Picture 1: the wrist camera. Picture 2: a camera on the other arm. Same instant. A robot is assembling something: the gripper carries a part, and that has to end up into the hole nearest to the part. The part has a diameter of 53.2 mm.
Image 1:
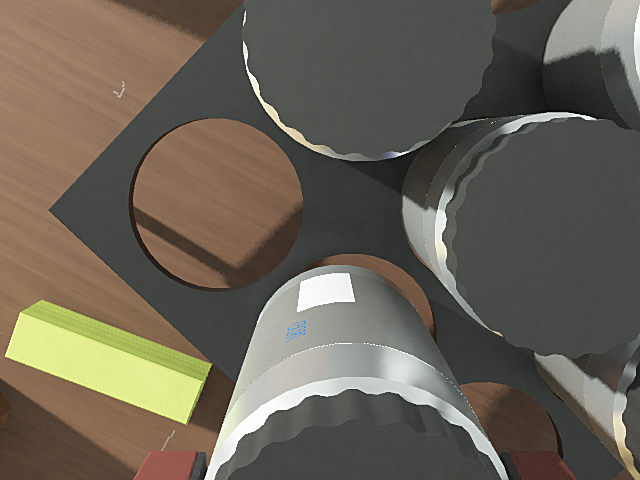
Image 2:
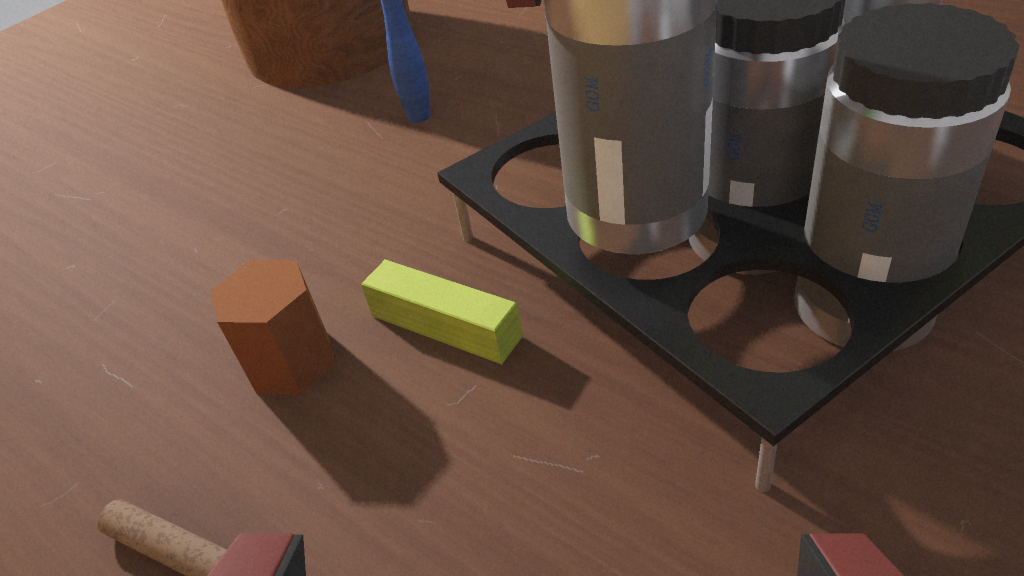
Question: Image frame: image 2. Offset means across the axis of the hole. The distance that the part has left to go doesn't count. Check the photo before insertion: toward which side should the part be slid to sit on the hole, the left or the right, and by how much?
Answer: The right, 4.2 mm

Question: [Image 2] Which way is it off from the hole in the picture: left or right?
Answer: Left
